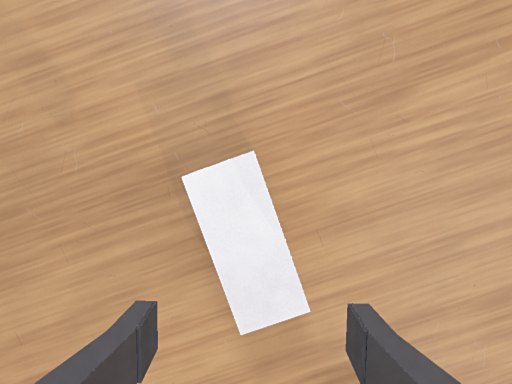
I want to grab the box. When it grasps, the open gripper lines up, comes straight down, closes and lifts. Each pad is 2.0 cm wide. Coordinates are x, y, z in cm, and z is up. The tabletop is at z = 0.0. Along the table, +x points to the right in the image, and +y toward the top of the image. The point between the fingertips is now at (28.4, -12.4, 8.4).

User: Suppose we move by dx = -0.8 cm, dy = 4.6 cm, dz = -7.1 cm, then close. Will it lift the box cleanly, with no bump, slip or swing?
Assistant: Yes.

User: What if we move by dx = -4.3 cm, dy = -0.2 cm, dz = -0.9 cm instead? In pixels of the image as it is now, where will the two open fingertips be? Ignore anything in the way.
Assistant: (61, 320) and (239, 322)

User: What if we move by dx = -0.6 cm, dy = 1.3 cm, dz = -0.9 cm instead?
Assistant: (147, 285) and (327, 287)

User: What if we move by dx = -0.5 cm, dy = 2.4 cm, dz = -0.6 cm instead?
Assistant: (147, 262) and (332, 264)

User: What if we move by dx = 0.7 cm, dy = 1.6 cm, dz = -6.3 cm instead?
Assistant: (197, 247) and (334, 249)

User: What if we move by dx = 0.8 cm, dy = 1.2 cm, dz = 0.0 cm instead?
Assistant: (178, 296) and (367, 299)

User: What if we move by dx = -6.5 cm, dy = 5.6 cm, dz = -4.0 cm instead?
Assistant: (39, 177) and (196, 180)

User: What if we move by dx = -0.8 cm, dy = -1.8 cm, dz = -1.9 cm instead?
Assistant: (151, 343) and (318, 345)
